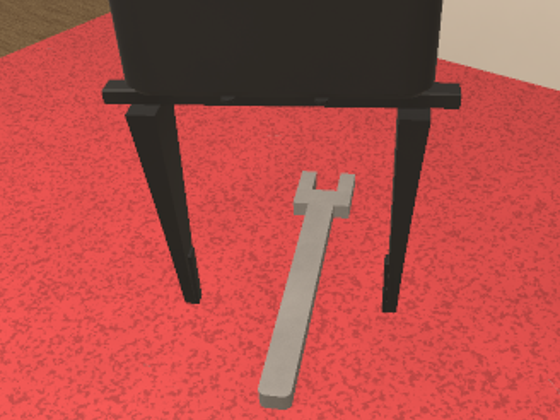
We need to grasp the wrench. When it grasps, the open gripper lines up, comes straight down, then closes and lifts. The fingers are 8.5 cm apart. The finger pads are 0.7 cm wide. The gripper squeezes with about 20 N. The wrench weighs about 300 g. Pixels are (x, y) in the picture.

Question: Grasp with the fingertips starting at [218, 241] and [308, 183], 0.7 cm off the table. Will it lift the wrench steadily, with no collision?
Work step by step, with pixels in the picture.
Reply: Way in: a finger hits the wrench at [313, 180].
Answer: No
